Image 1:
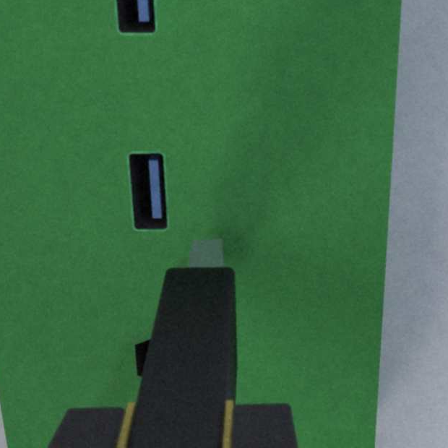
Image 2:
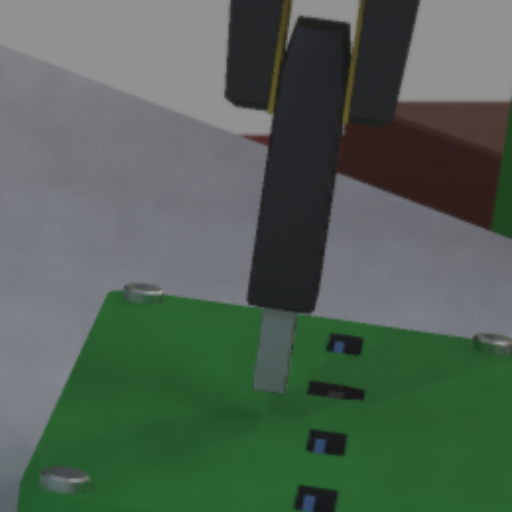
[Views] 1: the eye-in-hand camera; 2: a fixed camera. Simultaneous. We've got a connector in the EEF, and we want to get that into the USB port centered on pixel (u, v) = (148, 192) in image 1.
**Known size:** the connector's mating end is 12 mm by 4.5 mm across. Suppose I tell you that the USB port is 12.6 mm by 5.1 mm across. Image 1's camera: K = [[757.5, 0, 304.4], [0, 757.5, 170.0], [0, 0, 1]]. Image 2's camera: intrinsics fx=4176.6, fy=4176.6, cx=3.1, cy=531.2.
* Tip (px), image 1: (208, 272)
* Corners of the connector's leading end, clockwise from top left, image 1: (192, 238), (222, 238), (224, 305), (195, 305)
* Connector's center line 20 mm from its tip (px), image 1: (198, 354)
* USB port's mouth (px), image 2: (326, 442)
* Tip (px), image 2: (270, 384)
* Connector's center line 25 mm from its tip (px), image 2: (296, 206)
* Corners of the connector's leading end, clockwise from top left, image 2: (256, 373), (288, 378), (284, 395), (251, 390)
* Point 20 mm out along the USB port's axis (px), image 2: (347, 299)
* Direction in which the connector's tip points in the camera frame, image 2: [-0.13, 0.96, 0.24]
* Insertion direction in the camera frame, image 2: [-0.12, 0.95, 0.27]
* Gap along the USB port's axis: 4.0 mm
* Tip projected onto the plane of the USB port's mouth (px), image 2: (266, 412)
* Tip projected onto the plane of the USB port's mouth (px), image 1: (210, 260)
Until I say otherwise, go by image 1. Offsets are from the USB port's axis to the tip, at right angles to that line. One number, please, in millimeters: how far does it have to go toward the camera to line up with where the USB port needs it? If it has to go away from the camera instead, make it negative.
+9.3 mm
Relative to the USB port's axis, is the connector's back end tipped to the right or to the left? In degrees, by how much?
0°
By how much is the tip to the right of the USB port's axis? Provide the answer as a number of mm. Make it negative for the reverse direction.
11.6
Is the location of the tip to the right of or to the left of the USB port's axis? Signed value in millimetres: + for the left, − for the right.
-11.6
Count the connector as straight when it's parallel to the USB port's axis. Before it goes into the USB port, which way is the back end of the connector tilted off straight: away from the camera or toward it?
The back end is tilted 2° away from the camera.
